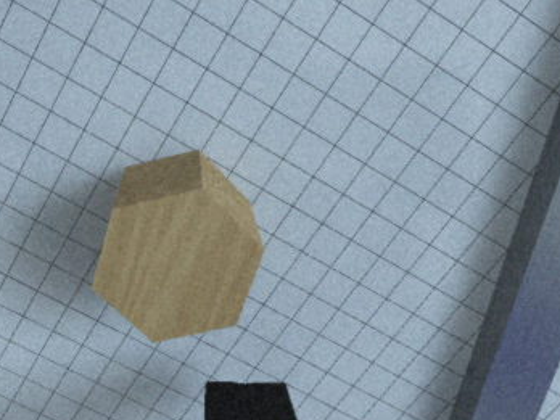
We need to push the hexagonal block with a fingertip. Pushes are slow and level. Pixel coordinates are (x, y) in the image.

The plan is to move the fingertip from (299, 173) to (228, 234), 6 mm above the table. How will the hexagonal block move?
It slides, and turns clockwise by about 35° (seen from above).
